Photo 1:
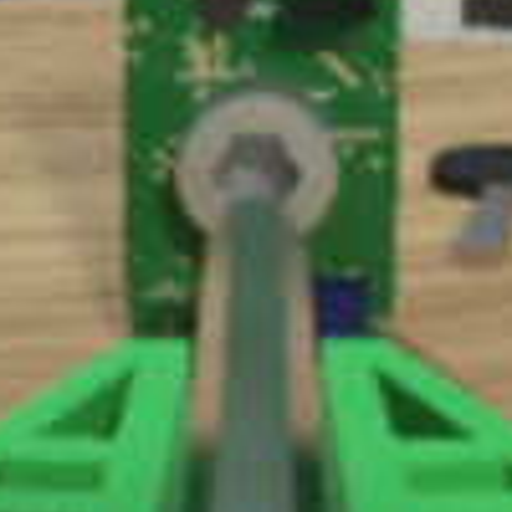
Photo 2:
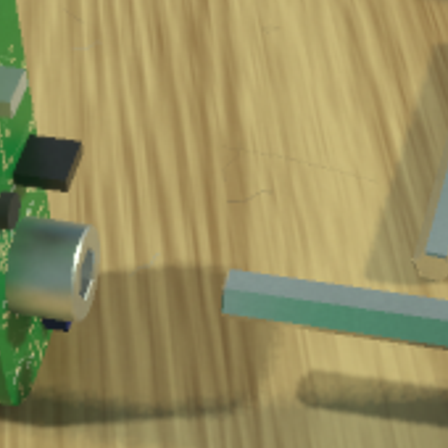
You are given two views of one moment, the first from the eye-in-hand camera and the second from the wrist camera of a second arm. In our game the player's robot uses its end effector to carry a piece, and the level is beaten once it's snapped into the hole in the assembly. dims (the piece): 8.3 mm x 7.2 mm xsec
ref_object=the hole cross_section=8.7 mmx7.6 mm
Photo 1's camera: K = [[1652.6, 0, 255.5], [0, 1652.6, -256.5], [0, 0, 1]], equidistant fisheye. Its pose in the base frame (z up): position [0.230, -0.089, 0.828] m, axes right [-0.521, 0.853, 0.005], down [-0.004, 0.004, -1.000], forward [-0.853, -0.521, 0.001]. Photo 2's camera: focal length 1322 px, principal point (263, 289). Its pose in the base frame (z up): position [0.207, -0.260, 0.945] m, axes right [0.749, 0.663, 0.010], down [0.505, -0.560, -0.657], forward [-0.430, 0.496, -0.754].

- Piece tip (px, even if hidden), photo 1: (256, 238)
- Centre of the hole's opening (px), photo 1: (257, 173)
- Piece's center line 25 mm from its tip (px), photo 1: (255, 340)
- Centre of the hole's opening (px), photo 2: (87, 274)
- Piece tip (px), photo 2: (225, 293)
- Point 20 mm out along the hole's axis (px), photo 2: (208, 291)
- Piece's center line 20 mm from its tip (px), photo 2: (349, 311)
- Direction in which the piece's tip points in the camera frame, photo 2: [-0.98, -0.14, 0.11]
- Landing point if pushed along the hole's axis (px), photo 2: (87, 273)
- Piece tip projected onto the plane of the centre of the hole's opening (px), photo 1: (257, 172)
